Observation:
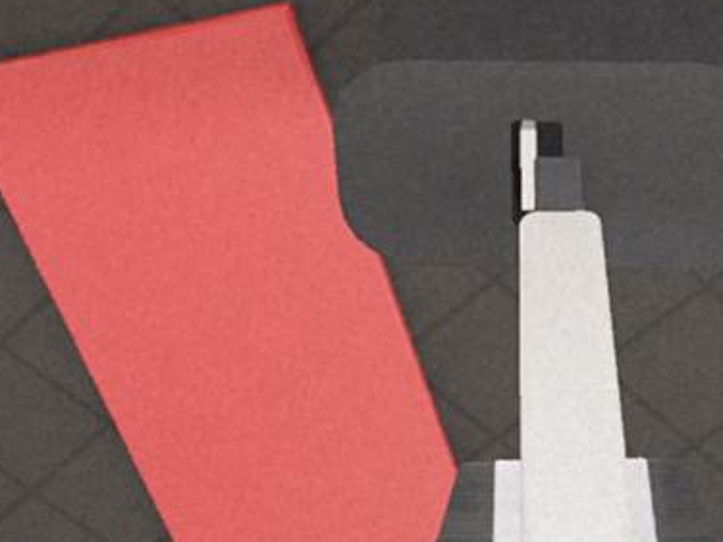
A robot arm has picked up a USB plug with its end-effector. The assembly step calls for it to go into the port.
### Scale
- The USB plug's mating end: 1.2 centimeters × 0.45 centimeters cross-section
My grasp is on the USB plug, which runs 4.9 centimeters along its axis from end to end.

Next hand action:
Swing the USB plug's rear end 3° left, pivoting on its tip. Move the USB plug 2.1 mm left and 1.2 mm to the near side. Then slide it straight in.
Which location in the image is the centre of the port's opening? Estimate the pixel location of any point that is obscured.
[537, 174]
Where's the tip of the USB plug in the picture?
[556, 207]
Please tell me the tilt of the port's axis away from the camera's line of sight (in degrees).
34
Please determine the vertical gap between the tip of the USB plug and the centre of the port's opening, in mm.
3.7
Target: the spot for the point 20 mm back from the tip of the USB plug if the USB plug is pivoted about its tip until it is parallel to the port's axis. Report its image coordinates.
[551, 345]
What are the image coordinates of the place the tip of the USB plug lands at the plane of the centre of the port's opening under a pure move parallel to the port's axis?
[557, 185]
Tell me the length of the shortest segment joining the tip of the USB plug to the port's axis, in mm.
2.4
